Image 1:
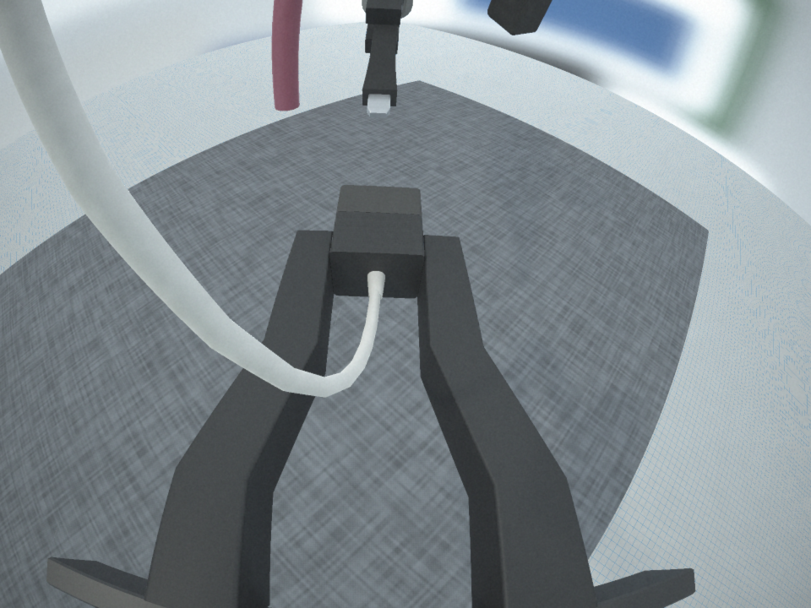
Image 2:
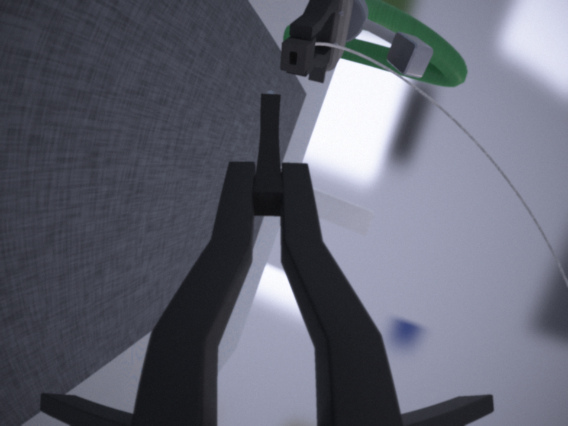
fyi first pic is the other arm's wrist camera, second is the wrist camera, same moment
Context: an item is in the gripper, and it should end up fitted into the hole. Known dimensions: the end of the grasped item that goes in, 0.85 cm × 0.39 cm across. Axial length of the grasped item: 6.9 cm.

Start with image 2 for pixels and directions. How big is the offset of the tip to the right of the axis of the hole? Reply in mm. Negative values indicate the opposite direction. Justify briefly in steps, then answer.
Tip at (270, 95), hole at (293, 58)
Gap along the axis ≈ 49.4 mm
Pushed straight in, it lands at (299, 62)
Its miss has a component of 6.2 px right
Scale that way ≈ 1.49 px/mm
Offset = 6.2 / 1.49 = 4.2 mm
Final answer: 4.2
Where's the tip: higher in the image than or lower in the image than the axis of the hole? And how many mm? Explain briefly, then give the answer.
Tip at (270, 95), hole at (293, 58)
Gap along the axis ≈ 49.4 mm
Pushed straight in, it lands at (299, 62)
Its miss has a component of 3.7 px toward the bottom of the picture
Scale that way ≈ 1.37 px/mm
Offset = 3.7 / 1.37 = 2.7 mm
Final answer: Lower, 2.7 mm
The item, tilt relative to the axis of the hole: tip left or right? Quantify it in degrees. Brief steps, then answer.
Tip at (270, 95)
50 mm back along its center line: (268, 163)
If it were straight, that would be at (222, 157)
The difference has a component of 43.5 px right
At about 2.47 px/mm, that's 43.5 / 2.47 = 17.6 mm
Its back end leans asin(17.6 / 50) = 21° that way, so its tip points left
Final answer: Left, 21°
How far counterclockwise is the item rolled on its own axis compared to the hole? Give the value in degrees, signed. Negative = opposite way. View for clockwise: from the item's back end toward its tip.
-1
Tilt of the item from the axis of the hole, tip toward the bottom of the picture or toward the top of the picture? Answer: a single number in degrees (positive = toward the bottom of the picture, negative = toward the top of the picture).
-1
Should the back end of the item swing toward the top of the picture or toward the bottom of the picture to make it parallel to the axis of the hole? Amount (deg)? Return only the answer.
Up, 1°
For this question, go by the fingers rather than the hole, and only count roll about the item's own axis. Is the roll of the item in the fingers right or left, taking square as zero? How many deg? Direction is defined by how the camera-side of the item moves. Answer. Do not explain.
Right, 1°
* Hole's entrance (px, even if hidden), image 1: (379, 209)
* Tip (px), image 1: (378, 115)
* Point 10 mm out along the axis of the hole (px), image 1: (380, 188)
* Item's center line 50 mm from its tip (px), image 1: (384, 38)
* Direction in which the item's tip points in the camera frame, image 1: [-0.02, 0.97, -0.25]
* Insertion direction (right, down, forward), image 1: [0.02, 0.82, -0.57]
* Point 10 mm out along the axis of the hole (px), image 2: (288, 63)
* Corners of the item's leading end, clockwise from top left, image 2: (268, 90), (273, 90), (273, 100), (267, 100)
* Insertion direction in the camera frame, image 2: [0.33, -0.76, 0.56]
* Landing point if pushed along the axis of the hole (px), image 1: (370, 197)
